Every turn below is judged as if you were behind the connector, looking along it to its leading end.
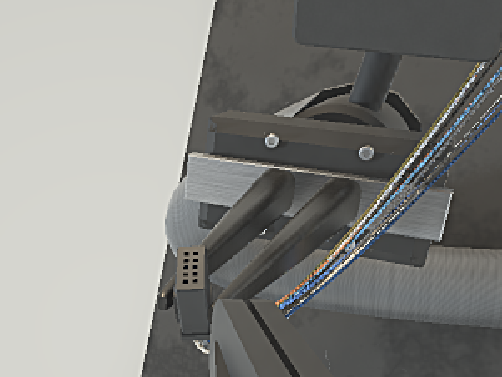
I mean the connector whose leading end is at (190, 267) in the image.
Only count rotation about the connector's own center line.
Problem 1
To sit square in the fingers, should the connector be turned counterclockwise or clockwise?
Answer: counterclockwise

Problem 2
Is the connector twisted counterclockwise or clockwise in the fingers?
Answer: clockwise
